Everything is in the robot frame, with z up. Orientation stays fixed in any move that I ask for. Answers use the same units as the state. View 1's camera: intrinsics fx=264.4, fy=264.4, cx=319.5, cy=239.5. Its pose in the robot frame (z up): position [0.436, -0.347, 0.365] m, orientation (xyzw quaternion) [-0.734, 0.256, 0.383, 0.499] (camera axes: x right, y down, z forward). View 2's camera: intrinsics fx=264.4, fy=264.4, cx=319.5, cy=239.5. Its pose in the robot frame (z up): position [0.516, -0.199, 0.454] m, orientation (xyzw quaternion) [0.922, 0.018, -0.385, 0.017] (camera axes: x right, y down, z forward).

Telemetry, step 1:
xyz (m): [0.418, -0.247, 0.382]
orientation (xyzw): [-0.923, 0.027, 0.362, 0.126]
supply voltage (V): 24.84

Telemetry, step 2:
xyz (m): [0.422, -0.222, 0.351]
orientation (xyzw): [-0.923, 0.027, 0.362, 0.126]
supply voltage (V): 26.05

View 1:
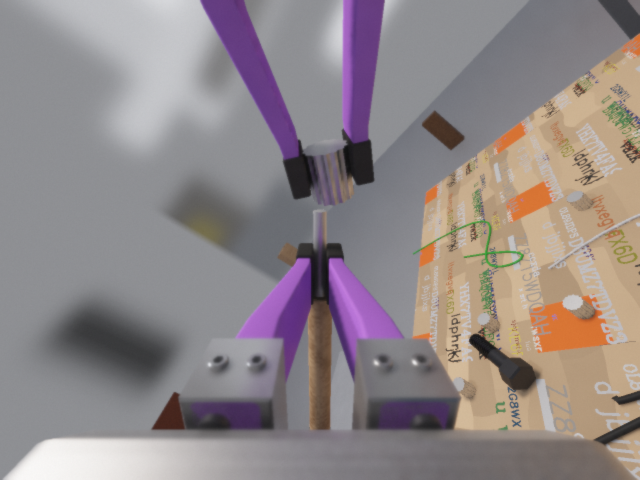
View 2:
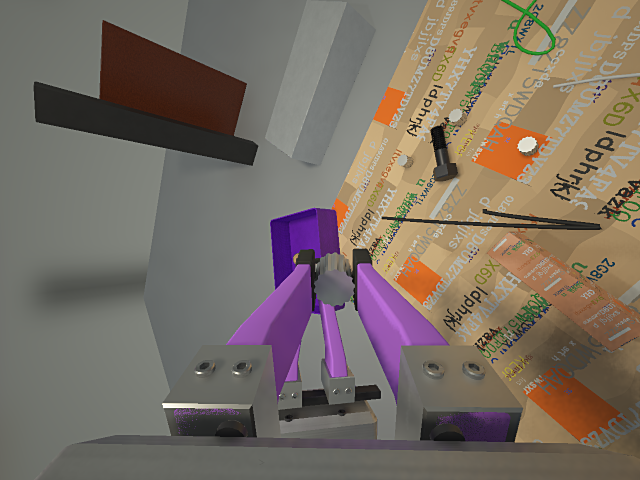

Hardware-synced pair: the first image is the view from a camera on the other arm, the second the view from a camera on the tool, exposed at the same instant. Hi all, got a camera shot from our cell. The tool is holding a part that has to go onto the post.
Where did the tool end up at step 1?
[0.418, -0.247, 0.382]
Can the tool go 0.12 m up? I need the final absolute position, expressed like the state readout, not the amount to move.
[0.422, -0.222, 0.471]
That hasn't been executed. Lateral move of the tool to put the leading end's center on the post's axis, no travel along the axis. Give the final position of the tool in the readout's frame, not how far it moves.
[0.418, -0.224, 0.356]
